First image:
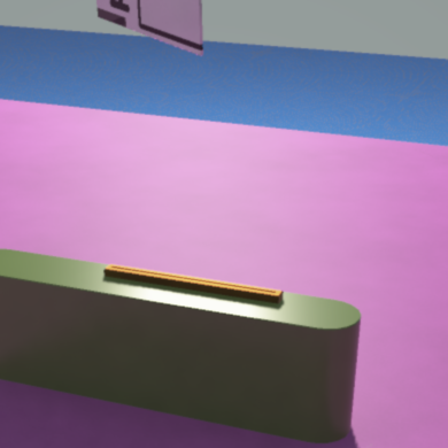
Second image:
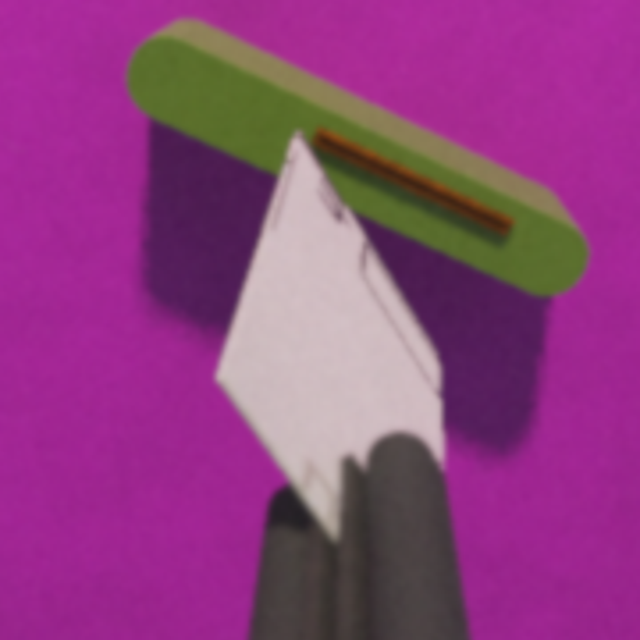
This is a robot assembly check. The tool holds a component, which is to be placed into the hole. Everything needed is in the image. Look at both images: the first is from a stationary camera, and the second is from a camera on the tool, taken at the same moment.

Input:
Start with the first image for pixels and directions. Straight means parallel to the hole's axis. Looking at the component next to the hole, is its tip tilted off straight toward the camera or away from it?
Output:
Its tip is tilted off away from the camera.
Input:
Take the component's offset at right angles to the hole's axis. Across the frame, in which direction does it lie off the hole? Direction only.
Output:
left
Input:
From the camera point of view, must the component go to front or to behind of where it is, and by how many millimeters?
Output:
To front, 5.1 mm
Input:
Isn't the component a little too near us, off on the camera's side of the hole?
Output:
No
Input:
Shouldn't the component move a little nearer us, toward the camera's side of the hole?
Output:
Yes
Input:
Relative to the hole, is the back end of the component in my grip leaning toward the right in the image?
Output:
No
